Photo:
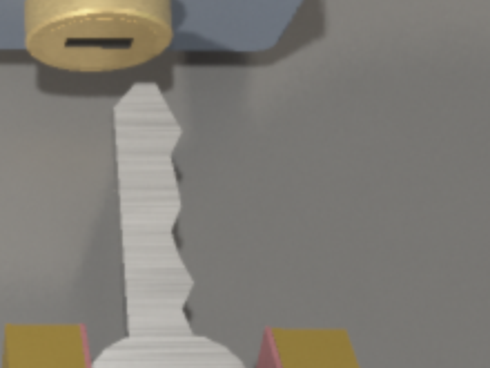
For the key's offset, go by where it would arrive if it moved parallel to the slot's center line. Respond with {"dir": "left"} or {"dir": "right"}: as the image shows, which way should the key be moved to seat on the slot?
{"dir": "left"}
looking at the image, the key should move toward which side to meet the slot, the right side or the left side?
the left side
